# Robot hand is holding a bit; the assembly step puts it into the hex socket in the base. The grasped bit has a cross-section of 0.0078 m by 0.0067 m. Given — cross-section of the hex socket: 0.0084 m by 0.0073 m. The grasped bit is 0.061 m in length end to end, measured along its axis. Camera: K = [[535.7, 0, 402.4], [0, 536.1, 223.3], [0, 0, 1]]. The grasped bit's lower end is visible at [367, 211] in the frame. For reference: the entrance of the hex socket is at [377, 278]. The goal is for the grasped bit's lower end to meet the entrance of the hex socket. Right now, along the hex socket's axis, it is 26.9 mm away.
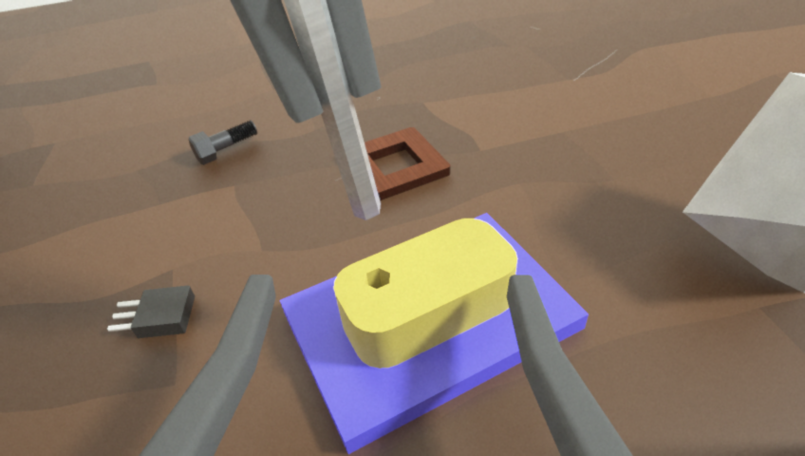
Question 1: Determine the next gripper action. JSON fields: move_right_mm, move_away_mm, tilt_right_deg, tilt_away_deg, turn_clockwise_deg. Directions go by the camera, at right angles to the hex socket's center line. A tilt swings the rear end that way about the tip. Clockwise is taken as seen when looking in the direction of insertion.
{"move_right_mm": -0.1, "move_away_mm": 0.1, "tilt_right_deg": 6, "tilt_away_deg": 2, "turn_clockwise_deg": 0}
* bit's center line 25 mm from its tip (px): [345, 134]
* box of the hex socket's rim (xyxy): [365, 268, 390, 288]
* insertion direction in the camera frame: [0.07, 0.73, 0.68]
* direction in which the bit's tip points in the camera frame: [0.16, 0.69, 0.71]
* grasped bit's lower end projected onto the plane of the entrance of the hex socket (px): [377, 278]
